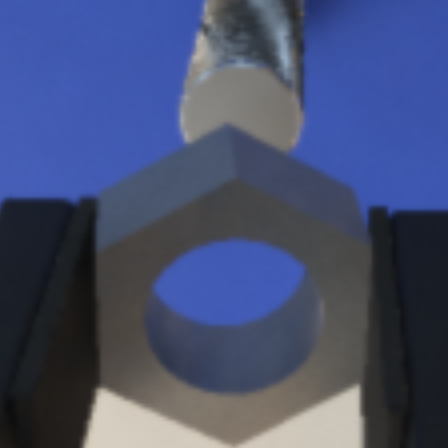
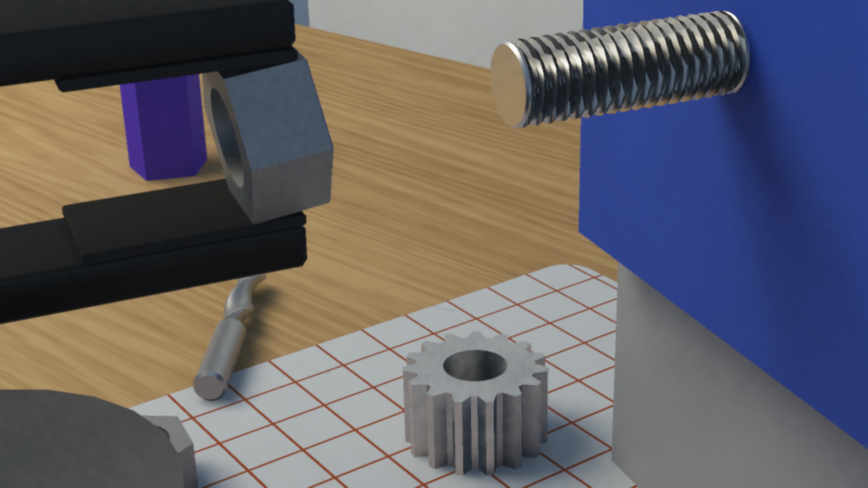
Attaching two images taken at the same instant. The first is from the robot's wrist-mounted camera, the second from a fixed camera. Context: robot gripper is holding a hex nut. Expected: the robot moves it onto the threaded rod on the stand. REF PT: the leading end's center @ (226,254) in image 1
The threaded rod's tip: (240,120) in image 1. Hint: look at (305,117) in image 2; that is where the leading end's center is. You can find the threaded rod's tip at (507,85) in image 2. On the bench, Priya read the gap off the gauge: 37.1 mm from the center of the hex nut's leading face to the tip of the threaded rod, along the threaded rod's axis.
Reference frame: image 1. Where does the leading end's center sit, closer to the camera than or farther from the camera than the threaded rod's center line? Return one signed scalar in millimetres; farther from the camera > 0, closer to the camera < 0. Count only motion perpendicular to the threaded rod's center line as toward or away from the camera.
+0.2
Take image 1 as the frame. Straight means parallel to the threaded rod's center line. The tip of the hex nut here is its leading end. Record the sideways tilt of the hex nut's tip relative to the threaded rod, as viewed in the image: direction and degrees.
Left, 6.5°
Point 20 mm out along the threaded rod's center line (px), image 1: (232,184)
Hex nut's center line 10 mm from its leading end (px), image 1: (232,301)
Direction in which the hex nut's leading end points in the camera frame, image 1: [-0.10, -0.40, 0.91]
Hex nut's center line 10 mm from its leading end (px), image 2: (247,132)
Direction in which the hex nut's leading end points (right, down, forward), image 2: [0.92, -0.28, 0.29]
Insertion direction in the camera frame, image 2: [0.92, -0.18, 0.34]
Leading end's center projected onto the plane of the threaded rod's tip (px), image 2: (507,86)
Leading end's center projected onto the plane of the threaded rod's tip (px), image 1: (242,121)
